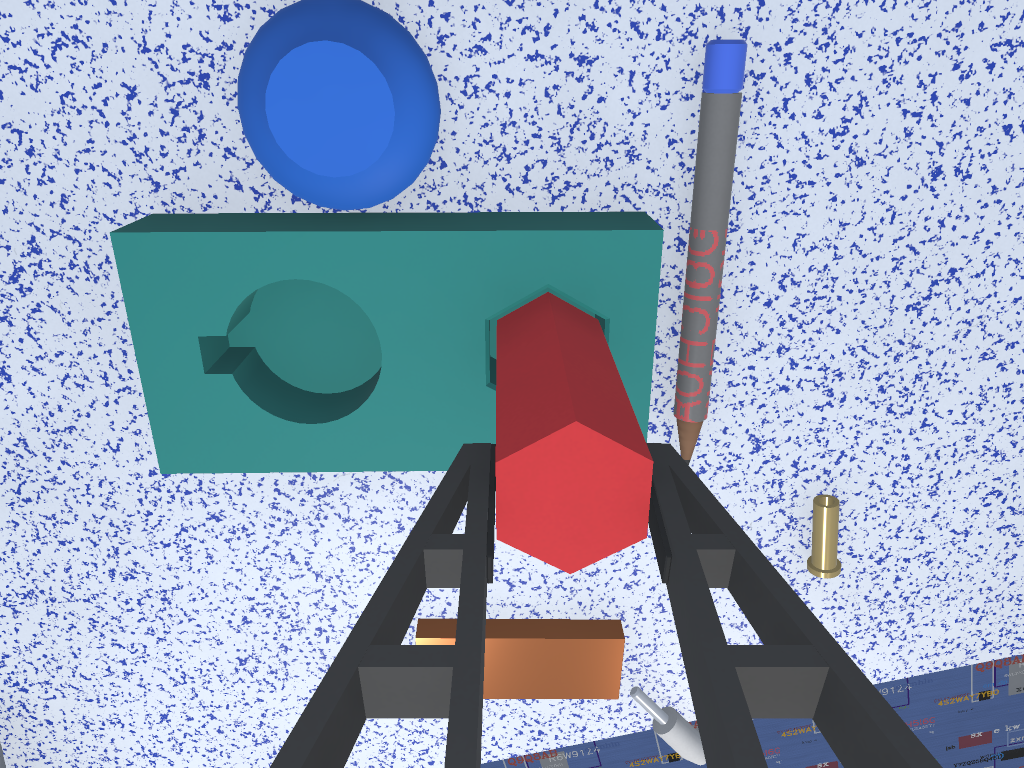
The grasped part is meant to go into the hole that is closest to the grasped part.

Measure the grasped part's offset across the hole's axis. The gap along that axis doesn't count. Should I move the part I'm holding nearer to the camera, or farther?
I should move it farther.
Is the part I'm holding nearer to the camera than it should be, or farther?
It's nearer than it should be.
